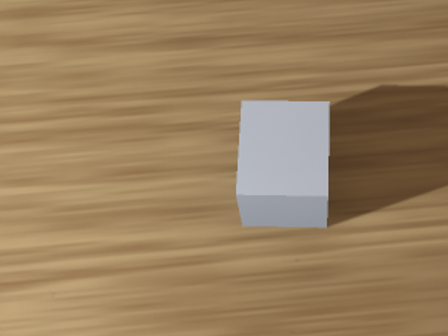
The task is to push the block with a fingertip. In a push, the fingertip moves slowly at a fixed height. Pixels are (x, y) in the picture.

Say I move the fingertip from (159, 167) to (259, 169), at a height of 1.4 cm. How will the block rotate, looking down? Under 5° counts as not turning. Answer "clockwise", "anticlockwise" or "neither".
neither

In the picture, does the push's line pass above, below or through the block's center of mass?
Through it

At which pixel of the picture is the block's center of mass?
(285, 165)
